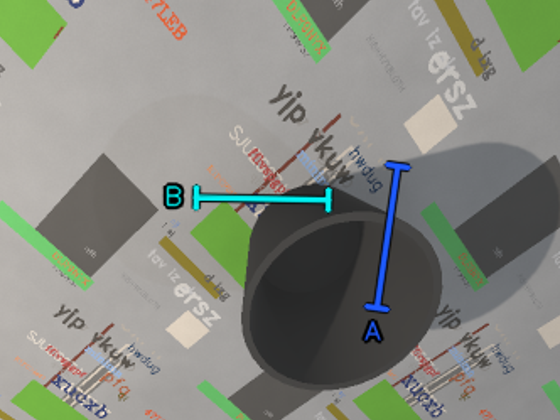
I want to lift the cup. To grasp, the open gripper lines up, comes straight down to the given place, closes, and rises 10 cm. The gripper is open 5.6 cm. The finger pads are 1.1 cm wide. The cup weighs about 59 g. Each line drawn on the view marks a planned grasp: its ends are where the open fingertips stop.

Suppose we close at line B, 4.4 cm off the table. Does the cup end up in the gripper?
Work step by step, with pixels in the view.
Open fingertips: (196, 197) and (328, 200)
Way in: a finger hits the cup at (349, 220).
Answer: No
